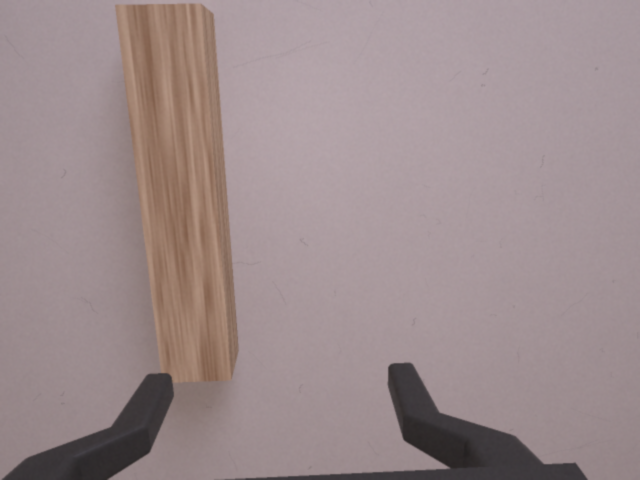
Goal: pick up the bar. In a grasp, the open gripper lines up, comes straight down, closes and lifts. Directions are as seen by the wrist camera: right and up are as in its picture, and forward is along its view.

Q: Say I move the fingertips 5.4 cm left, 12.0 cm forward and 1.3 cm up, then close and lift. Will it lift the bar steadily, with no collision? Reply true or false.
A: true
